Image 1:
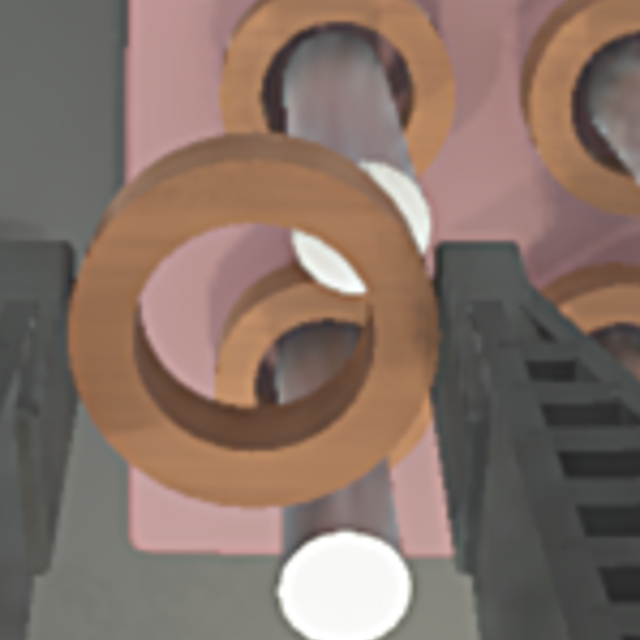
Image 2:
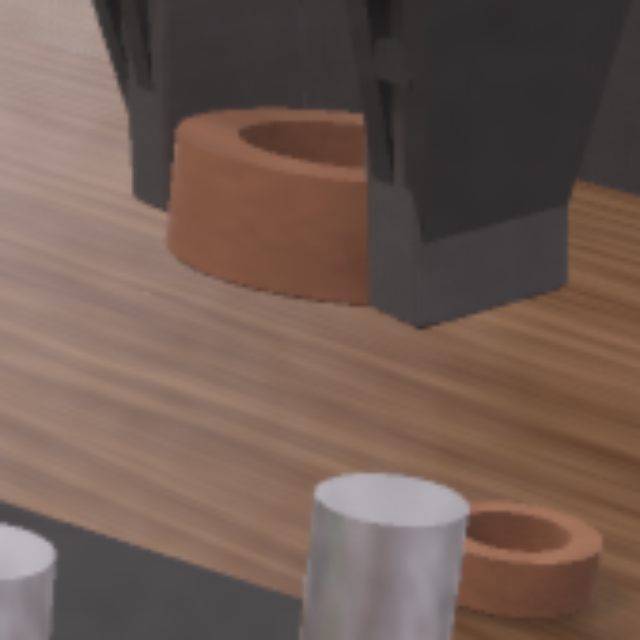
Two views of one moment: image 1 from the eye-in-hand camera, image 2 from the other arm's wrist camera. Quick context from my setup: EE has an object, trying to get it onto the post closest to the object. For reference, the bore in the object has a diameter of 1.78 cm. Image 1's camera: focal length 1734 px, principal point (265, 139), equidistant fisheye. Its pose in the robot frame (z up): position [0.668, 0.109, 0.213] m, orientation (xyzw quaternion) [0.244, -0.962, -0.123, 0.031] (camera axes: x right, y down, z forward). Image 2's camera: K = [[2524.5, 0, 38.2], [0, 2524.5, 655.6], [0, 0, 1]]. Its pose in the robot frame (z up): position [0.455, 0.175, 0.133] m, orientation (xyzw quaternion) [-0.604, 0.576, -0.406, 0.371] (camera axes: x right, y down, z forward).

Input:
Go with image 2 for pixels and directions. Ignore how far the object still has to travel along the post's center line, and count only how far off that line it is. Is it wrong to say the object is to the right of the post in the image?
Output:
Yes
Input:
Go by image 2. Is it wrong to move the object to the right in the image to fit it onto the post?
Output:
No
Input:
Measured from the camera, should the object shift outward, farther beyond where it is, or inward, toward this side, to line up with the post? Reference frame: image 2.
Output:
Inward
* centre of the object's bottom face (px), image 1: (254, 300)
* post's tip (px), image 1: (361, 228)
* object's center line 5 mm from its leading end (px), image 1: (254, 322)
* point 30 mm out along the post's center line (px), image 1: (383, 356)
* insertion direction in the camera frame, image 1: [0.00, -0.25, 0.97]
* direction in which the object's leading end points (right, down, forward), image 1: [0.00, -0.23, 0.97]
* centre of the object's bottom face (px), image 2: (339, 262)
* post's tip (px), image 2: (391, 499)
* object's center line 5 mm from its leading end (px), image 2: (348, 198)
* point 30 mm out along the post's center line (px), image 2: (441, 109)
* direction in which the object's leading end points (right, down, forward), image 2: [-0.08, 0.92, 0.39]
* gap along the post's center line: 16.4 mm
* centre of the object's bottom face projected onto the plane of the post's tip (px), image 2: (317, 462)
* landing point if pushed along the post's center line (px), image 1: (255, 236)
